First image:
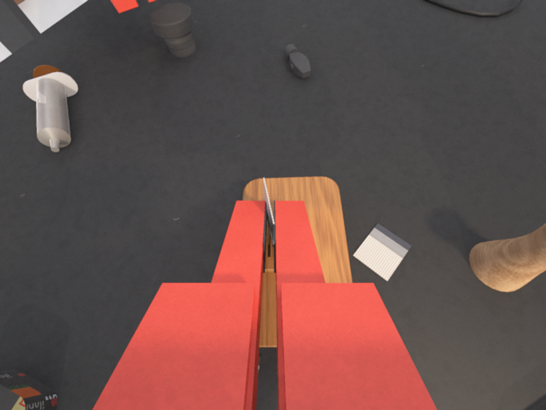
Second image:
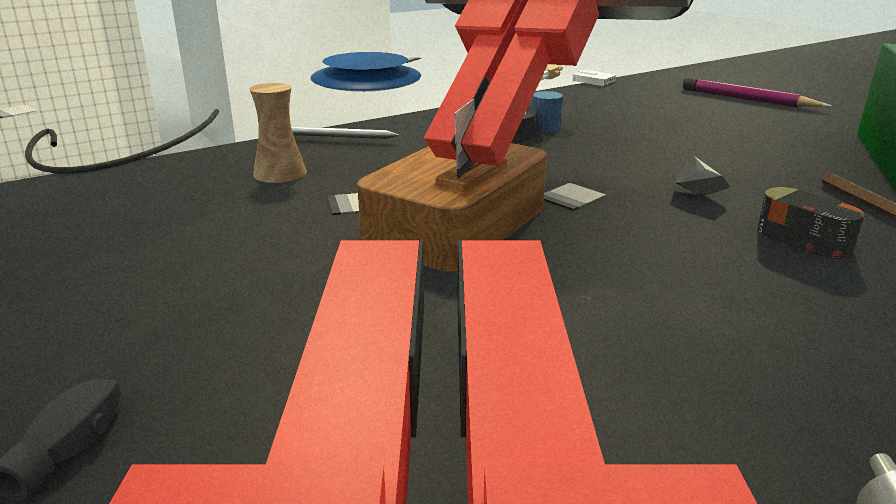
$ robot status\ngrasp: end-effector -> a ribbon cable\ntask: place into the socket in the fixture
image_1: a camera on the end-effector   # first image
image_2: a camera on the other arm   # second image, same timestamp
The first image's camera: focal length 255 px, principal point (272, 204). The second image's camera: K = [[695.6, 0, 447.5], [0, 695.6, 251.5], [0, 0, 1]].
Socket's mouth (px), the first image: (269, 233)
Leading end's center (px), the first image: (269, 226)
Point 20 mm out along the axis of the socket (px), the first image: (265, 216)
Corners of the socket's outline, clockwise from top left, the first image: (267, 213), (270, 213), (270, 256), (267, 256)
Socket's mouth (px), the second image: (472, 167)
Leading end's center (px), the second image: (467, 169)
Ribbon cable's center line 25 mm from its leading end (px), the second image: (464, 110)
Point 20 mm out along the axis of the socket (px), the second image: (473, 121)
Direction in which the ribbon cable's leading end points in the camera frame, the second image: [0.06, 0.90, 0.44]
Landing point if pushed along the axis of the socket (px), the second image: (467, 170)
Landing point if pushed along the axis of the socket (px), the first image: (269, 226)
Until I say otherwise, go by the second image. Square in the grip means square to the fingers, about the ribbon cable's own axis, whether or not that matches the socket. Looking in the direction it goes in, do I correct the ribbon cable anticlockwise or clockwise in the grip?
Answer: clockwise
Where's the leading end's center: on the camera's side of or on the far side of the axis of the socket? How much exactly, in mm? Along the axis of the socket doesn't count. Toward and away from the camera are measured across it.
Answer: Camera's side, 3 mm
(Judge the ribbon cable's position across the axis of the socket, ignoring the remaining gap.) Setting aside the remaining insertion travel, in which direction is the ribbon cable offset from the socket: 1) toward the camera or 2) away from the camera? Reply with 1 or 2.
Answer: 1
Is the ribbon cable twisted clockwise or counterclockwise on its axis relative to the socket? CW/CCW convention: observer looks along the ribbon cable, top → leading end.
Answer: Counterclockwise
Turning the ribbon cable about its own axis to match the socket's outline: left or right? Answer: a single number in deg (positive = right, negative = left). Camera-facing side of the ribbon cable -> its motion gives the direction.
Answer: -11
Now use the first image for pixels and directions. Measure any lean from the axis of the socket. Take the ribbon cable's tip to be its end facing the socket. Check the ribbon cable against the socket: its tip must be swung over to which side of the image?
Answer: Right
